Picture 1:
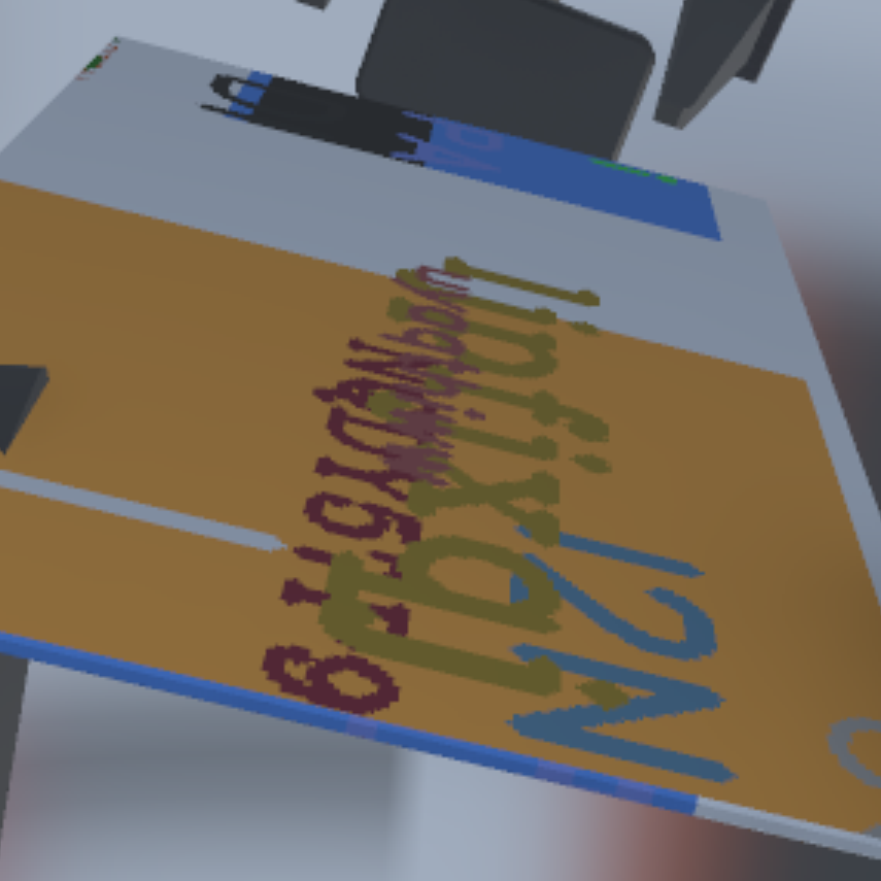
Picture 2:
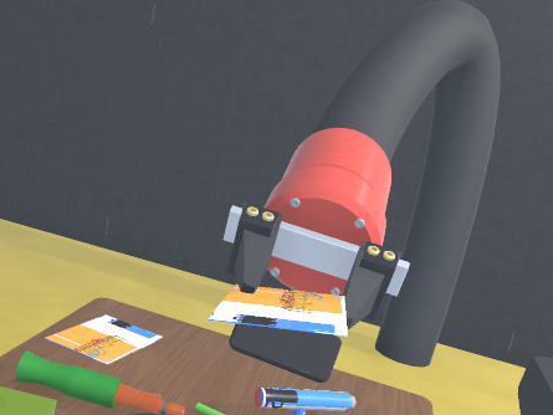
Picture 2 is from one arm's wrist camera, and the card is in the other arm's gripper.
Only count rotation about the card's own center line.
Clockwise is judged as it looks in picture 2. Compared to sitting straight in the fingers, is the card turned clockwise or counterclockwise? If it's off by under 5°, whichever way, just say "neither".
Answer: counterclockwise
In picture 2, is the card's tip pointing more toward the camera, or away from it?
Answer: toward
